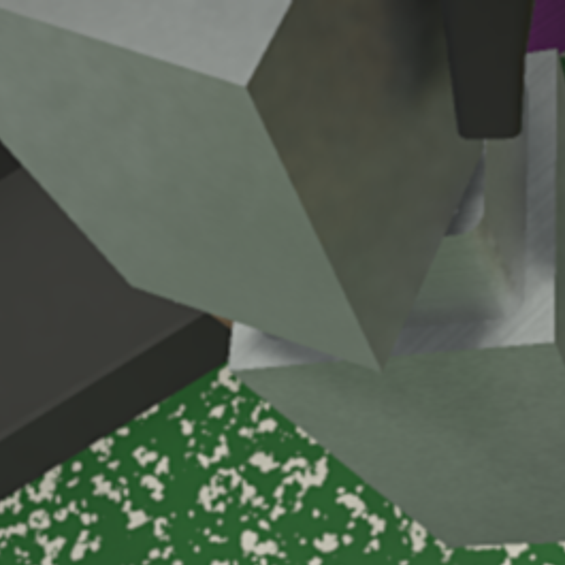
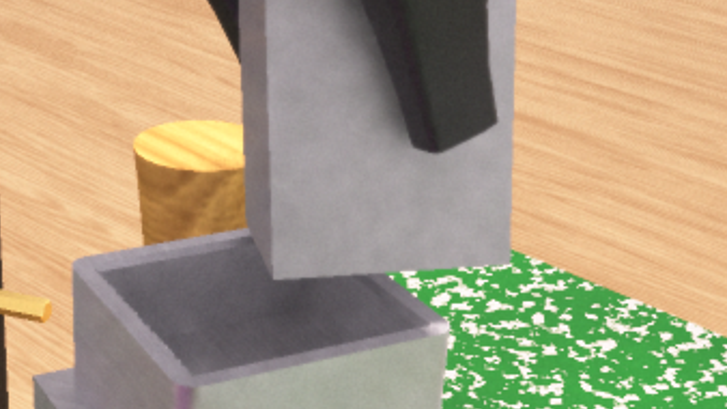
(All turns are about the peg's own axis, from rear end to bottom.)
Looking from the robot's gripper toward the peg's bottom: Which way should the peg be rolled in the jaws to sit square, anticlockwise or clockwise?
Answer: anticlockwise
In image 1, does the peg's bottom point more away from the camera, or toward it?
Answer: away
